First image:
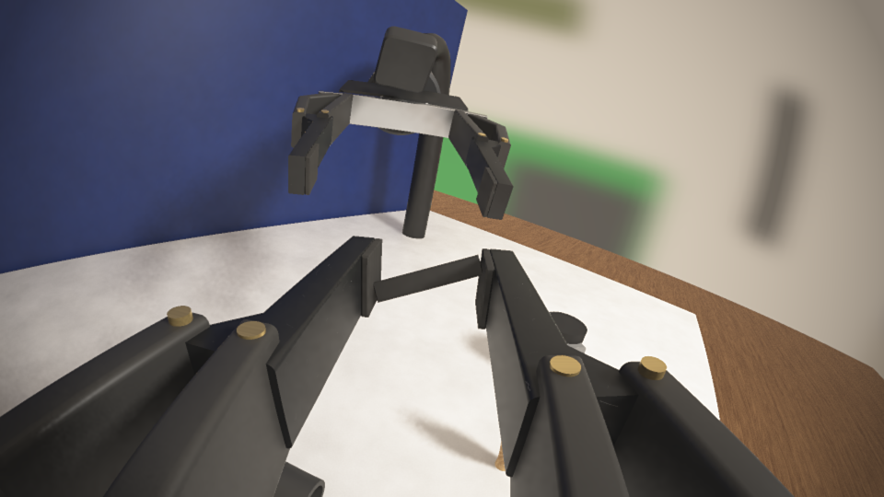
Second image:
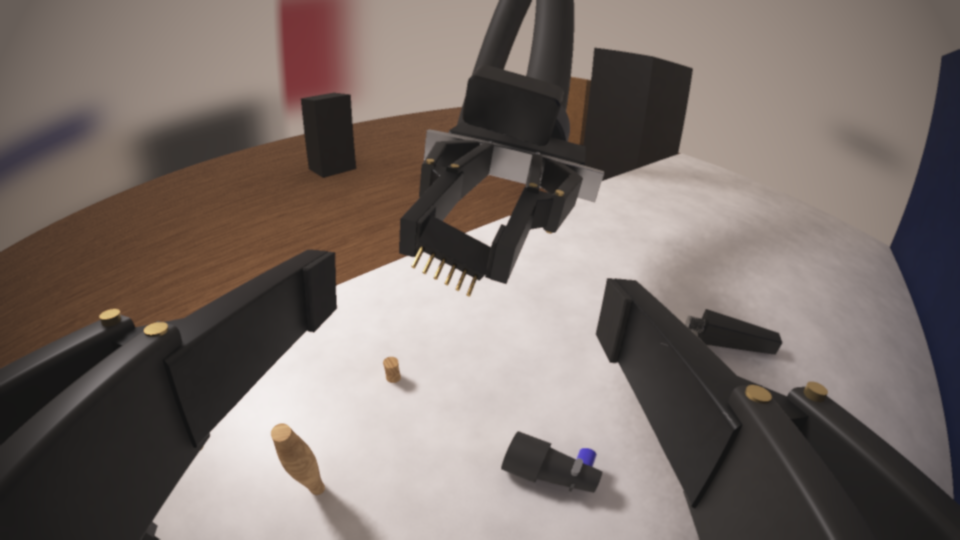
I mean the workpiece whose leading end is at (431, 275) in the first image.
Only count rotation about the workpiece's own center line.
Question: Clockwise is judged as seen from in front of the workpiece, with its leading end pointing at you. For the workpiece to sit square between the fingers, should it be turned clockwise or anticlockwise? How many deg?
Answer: Anticlockwise, 20.4°

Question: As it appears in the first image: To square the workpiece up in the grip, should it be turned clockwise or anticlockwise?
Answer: Clockwise

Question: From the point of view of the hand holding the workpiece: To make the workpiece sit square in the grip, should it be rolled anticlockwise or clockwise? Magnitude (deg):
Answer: Clockwise, 20.4°
